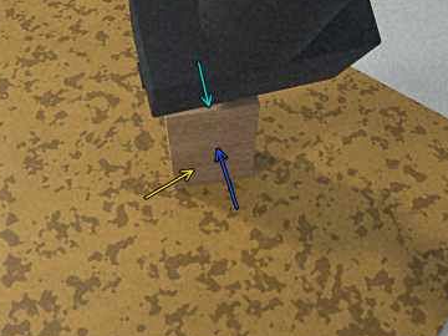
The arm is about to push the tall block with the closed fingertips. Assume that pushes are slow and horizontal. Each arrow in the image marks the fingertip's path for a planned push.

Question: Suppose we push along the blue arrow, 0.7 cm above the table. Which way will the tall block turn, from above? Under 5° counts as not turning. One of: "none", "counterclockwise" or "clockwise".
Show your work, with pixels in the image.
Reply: The push goes from (237, 208) to (218, 149).
In the image, it goes mostly up.
The center of mass is at (209, 133). Projected to the push's height, it's at (210, 161).
The push's line passes right of the center of mass.
Pushing up, right of the center of mass, turns it counterclockwise.
Answer: counterclockwise
